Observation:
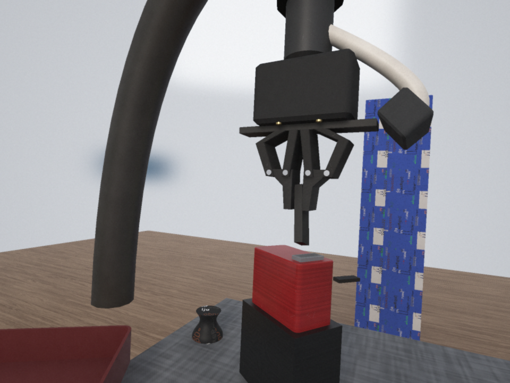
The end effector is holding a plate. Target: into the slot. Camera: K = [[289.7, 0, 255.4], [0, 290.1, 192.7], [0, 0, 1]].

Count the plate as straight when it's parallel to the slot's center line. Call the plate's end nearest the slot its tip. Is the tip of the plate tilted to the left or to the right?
The tip is tilted to the right.
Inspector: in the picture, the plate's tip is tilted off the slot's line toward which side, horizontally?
Right
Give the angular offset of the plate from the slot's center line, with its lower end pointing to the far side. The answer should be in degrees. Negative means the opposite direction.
-18
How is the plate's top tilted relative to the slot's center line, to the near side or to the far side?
Far side
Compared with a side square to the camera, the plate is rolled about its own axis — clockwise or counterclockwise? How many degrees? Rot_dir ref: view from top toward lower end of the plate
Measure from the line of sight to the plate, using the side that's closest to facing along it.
Clockwise, 18°
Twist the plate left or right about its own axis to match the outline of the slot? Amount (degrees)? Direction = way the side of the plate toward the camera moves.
Left, 32°
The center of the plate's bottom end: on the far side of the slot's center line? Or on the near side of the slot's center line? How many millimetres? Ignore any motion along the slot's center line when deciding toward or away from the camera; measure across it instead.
Can't tell exactly from this view: probably between 2 mm to the far side and 17 mm to the far side. I'd look again from closer, or from another side.
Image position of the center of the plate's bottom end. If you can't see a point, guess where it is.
(301, 244)
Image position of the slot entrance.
(308, 255)
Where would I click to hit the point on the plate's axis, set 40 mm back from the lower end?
(301, 197)
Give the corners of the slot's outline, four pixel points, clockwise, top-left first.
(295, 255), (314, 253), (320, 255), (301, 257)
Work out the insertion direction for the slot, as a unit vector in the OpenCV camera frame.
[-0.05, 1.00, 0.01]
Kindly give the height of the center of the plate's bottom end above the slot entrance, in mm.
6 mm
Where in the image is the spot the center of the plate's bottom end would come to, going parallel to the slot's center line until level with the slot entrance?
(301, 251)
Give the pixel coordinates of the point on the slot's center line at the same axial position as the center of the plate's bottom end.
(308, 247)
